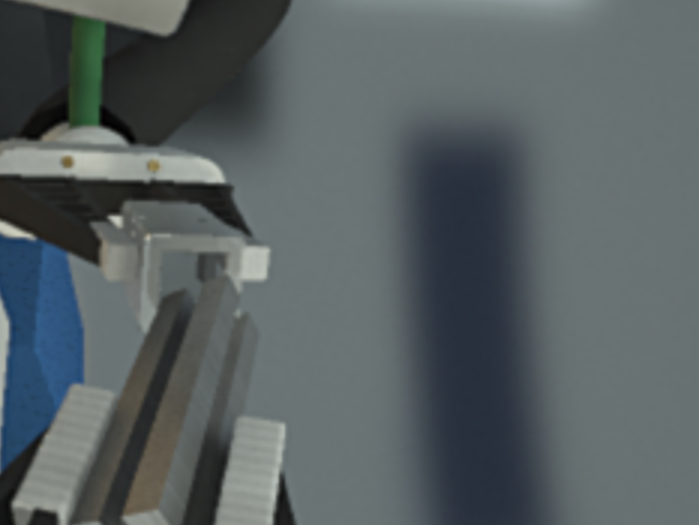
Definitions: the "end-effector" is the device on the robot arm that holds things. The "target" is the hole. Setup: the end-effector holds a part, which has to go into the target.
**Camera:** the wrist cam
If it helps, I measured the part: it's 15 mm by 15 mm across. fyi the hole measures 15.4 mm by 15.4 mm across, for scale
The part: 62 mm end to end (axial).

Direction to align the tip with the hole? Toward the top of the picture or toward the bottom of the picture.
Down
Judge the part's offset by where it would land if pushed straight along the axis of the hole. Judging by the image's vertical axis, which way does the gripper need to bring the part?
Down
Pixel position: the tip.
(211, 315)
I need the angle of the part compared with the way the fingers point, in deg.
0 deg
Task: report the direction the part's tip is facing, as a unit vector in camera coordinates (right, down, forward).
[0.08, -0.48, 0.88]
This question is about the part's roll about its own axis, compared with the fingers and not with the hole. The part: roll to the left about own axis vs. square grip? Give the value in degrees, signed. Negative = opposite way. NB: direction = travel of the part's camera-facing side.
31
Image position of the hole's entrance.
(192, 285)
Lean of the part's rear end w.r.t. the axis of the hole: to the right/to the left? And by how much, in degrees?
Left, 23 deg
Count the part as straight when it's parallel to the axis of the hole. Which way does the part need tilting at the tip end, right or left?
Left
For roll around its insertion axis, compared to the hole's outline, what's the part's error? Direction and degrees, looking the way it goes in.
Counterclockwise 31°
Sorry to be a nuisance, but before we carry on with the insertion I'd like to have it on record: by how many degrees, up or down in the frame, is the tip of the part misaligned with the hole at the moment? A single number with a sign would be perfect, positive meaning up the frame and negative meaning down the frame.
+13°
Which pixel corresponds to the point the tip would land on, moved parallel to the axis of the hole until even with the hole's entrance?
(186, 280)
